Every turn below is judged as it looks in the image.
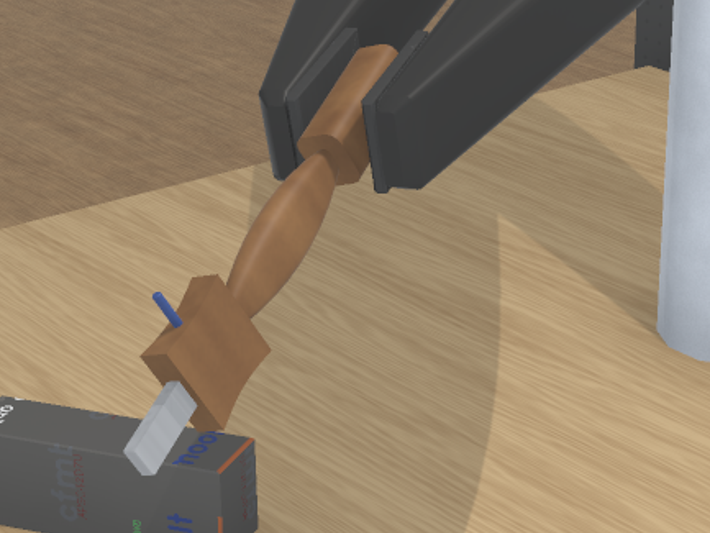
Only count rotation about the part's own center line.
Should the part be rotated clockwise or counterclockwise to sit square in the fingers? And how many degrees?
18 degrees clockwise
